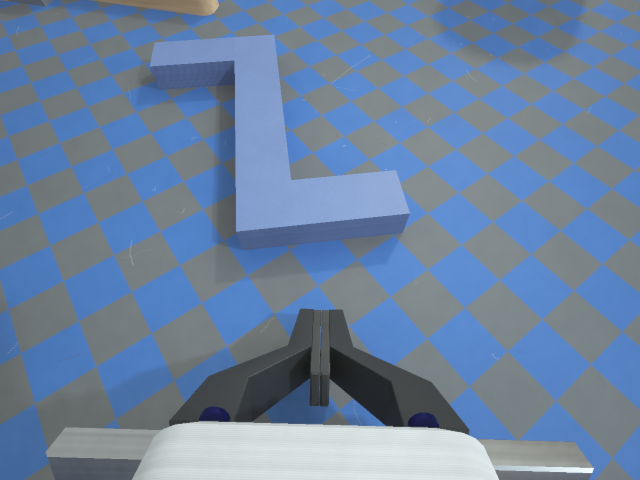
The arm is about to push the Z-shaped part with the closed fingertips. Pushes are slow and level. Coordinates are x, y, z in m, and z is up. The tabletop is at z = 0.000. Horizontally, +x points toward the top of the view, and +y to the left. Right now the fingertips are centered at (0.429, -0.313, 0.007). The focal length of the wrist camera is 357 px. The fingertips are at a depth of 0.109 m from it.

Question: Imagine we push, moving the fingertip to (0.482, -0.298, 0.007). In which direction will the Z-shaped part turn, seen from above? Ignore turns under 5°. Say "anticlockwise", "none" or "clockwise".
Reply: none

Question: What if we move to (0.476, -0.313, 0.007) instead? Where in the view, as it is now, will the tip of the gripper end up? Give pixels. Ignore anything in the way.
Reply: (320, 201)
